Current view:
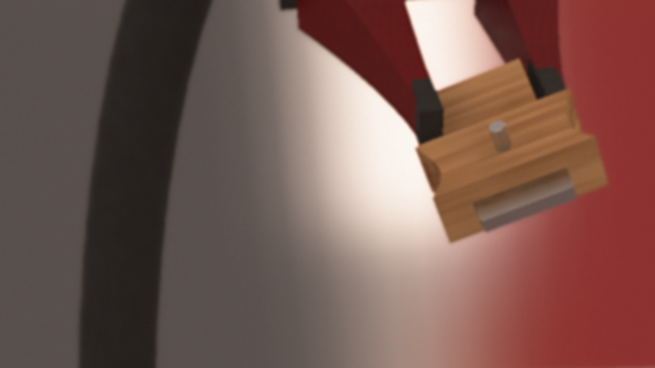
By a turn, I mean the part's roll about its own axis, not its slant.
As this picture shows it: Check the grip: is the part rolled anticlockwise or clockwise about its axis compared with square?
Anticlockwise
